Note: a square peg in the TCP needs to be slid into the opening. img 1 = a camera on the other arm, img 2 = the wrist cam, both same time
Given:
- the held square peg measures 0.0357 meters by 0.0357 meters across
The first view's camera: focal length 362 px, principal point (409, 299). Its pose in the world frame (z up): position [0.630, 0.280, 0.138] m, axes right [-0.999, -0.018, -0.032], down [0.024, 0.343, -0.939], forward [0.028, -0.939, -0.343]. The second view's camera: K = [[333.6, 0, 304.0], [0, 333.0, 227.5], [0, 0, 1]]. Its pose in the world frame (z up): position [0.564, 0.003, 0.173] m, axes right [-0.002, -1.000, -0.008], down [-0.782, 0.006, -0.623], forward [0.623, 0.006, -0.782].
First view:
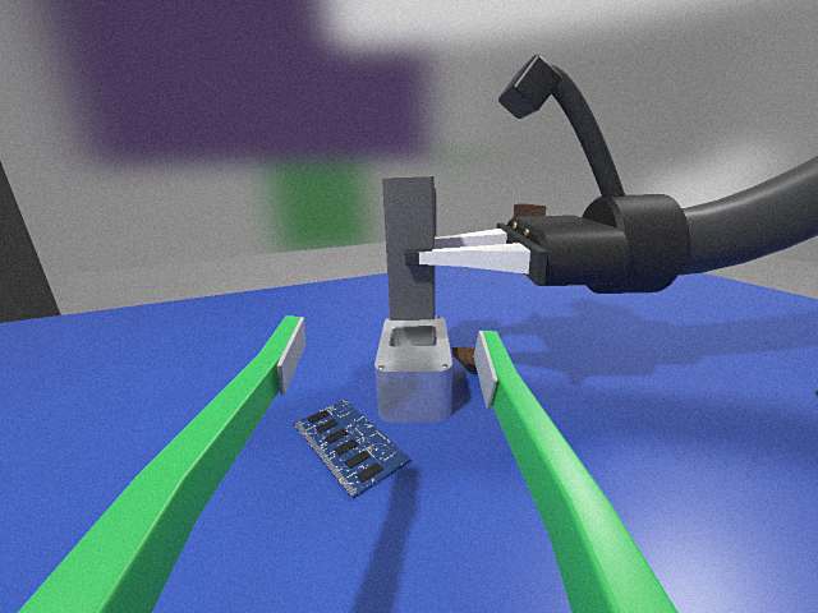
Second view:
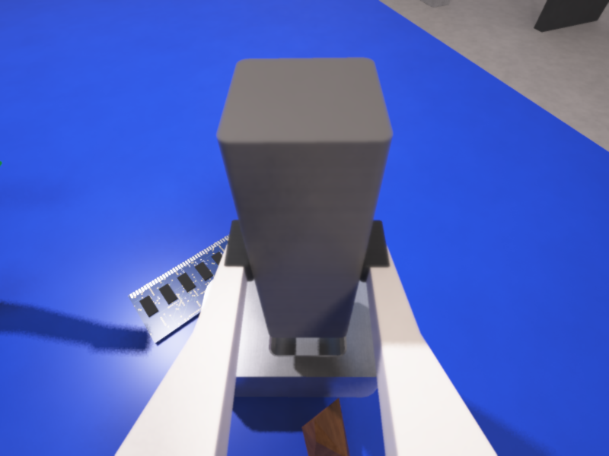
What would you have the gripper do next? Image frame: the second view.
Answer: It's lined up and straight, so slide it straight in.
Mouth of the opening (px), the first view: (413, 335)
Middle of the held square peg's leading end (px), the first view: (413, 311)
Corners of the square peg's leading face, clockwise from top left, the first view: (392, 304), (433, 303), (435, 319), (389, 320)
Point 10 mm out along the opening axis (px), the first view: (413, 324)
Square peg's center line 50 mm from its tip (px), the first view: (411, 252)
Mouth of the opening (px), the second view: (307, 318)
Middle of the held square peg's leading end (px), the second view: (307, 300)
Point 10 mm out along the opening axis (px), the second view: (307, 310)
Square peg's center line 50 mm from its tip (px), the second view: (306, 238)
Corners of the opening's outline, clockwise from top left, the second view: (274, 287), (340, 287), (345, 354), (270, 354)
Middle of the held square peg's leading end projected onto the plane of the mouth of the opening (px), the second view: (307, 319)
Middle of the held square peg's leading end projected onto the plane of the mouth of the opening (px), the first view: (413, 335)
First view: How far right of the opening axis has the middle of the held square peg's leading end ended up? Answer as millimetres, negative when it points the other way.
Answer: 0.4
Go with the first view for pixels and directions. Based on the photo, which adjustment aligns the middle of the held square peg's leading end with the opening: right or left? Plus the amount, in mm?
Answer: Left, 0.4 mm
